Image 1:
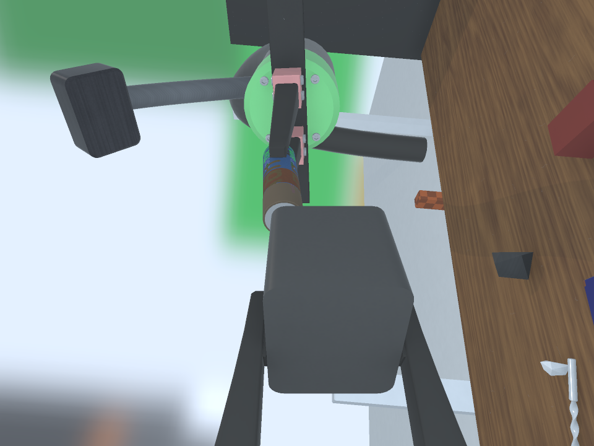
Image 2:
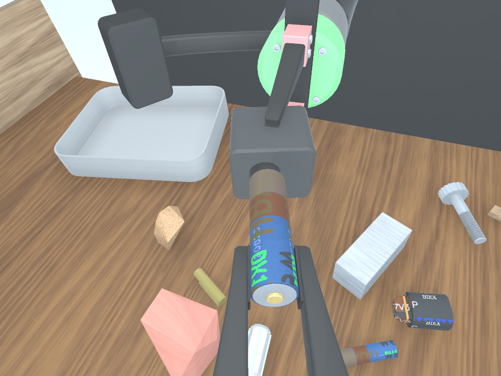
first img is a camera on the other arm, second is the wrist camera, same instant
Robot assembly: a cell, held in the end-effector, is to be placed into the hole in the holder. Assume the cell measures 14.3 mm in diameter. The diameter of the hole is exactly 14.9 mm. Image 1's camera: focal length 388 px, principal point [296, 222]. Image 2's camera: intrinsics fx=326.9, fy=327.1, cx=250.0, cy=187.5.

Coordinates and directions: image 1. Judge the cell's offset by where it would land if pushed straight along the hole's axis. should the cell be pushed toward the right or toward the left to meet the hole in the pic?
toward the right
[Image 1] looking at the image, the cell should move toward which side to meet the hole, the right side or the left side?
the right side
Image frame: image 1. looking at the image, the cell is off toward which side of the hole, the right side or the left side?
the left side
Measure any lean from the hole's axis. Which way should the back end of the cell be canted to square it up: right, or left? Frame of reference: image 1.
It should be canted right.
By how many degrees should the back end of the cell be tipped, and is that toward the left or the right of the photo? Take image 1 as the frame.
4°, toward the right.
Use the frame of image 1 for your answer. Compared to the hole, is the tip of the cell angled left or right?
Right.
